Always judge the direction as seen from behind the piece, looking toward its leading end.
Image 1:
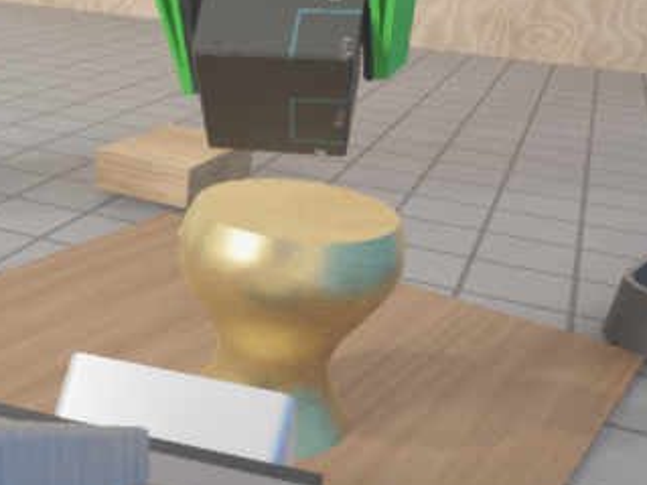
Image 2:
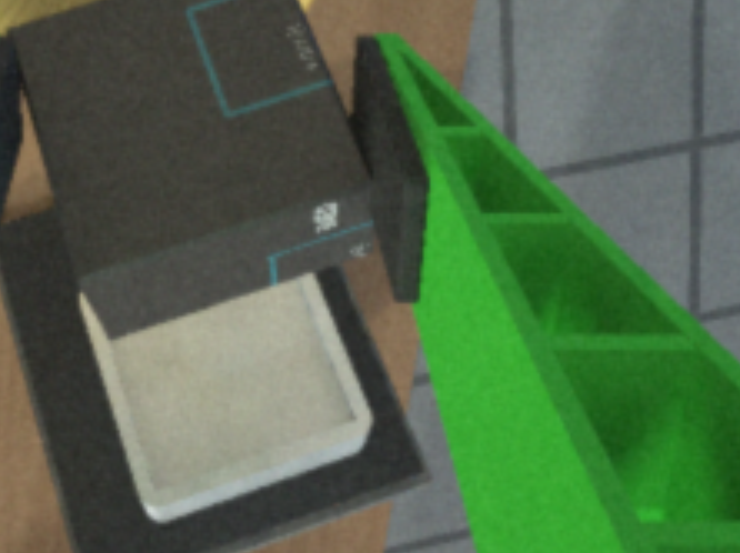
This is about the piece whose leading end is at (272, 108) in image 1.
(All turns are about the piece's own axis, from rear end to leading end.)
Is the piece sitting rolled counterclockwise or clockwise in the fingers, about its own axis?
Counterclockwise
